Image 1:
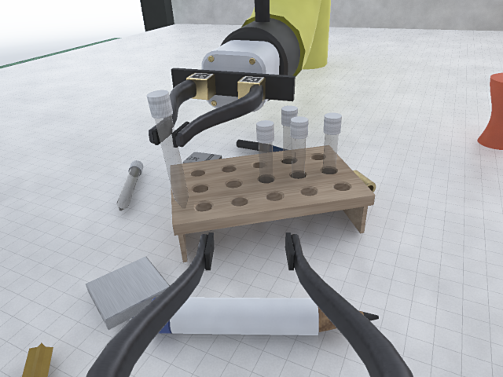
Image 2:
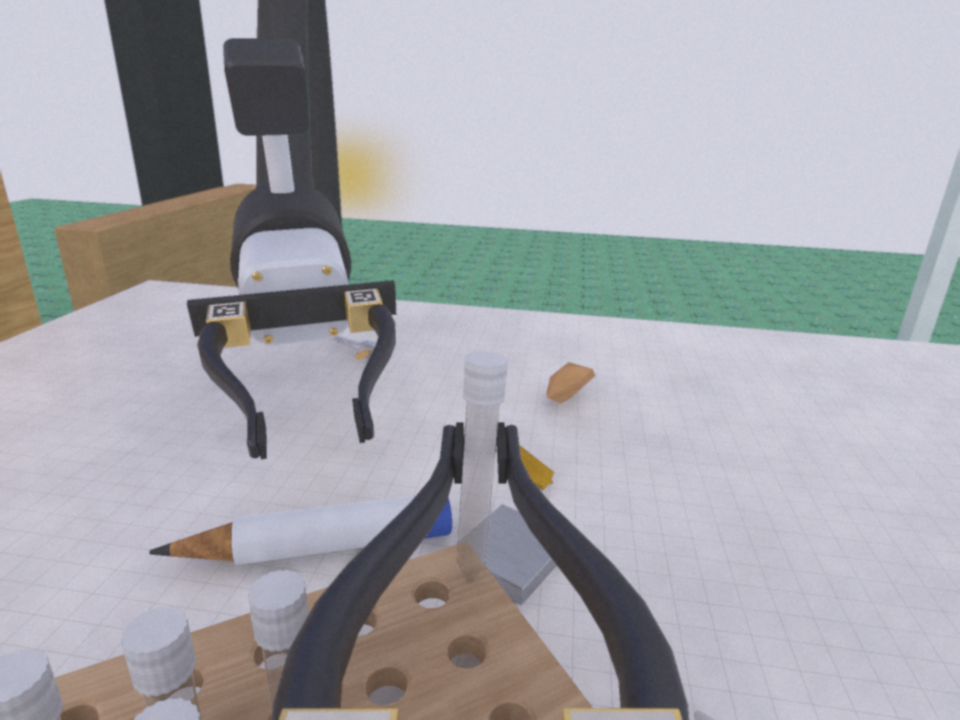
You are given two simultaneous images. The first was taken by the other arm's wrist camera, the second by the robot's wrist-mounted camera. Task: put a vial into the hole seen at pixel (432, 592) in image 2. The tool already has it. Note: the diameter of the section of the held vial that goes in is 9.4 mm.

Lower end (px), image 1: [183, 207]
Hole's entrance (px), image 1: [203, 205]
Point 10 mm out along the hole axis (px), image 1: [201, 192]
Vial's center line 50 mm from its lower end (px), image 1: [167, 136]
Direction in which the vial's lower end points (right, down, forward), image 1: [0.09, 0.83, 0.55]
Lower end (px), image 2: [469, 580]
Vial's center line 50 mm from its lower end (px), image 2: [480, 439]
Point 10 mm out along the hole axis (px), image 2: [432, 566]
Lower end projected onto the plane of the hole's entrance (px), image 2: [469, 580]
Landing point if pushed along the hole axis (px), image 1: [183, 207]

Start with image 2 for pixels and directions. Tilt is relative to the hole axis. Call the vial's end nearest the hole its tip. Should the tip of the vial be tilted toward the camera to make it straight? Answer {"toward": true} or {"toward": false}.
{"toward": false}

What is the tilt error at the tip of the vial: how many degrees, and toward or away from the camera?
3° toward the camera

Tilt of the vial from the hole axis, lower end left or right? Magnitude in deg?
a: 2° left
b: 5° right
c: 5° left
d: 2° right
a

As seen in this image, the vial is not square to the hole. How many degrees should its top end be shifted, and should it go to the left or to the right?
2 degrees, to the left

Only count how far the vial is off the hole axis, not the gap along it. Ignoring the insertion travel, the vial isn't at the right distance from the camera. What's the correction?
Bring it closer to the camera.

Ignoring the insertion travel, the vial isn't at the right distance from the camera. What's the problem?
It's too far from the camera.

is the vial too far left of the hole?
no

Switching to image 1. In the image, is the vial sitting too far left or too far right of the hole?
Left

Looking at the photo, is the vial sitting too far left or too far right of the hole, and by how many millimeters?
Too far left, 12.5 mm

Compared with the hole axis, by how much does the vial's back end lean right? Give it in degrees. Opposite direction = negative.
-3
